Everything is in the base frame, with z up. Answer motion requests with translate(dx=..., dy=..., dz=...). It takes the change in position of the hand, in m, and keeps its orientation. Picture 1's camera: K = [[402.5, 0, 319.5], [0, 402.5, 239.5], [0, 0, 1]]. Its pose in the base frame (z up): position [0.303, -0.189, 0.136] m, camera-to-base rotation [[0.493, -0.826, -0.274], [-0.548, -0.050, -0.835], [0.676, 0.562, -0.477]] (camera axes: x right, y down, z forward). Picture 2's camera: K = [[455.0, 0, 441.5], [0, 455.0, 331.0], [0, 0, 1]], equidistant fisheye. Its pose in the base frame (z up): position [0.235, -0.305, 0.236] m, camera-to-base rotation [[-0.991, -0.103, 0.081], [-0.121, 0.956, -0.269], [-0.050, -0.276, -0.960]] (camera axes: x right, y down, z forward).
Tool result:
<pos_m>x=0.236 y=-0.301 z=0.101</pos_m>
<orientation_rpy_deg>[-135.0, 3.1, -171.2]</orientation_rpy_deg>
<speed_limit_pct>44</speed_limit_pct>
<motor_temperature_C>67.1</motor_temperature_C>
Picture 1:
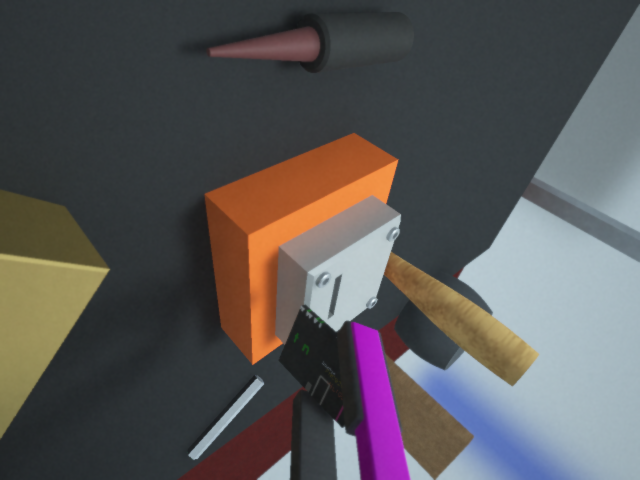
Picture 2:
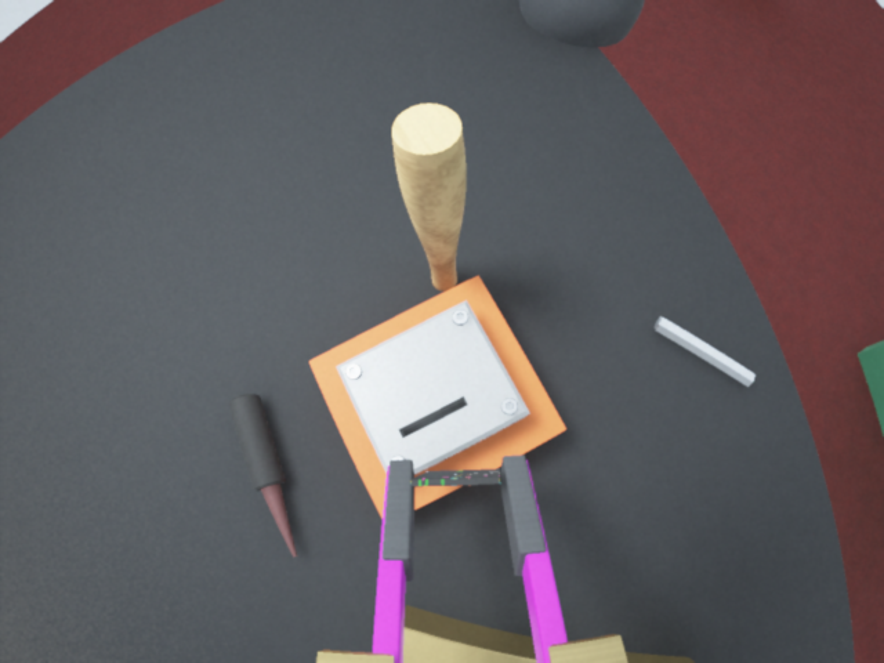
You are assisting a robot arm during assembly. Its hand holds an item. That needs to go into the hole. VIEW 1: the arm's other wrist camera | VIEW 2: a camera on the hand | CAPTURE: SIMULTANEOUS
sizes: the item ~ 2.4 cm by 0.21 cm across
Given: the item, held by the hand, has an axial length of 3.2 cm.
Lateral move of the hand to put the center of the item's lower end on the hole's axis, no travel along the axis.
translate(dx=0.013, dy=-0.018, dz=0.000)
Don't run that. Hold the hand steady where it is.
translate(dx=0.000, dy=0.000, dz=0.000)
